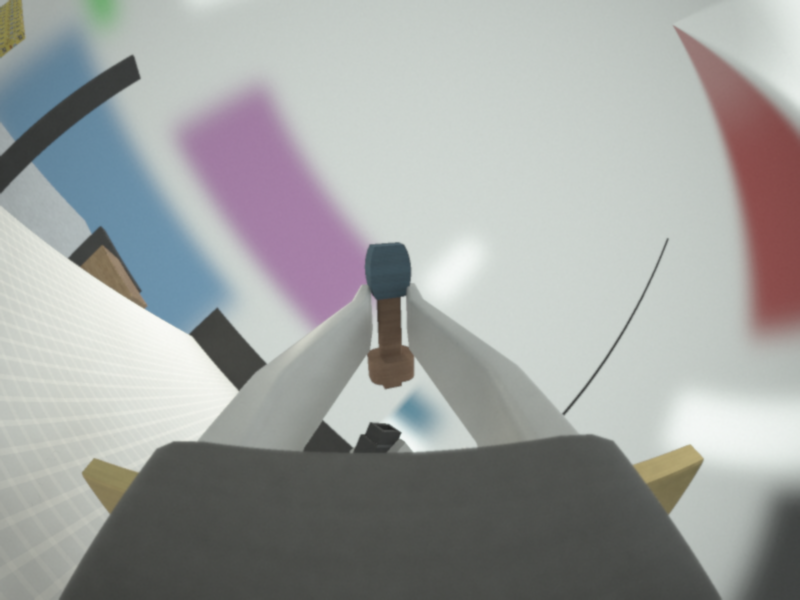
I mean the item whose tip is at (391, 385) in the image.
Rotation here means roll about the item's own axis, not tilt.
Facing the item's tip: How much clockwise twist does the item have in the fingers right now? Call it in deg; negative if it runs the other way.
17

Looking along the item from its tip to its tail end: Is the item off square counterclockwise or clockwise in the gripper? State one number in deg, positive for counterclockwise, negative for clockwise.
-17

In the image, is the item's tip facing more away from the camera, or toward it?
away
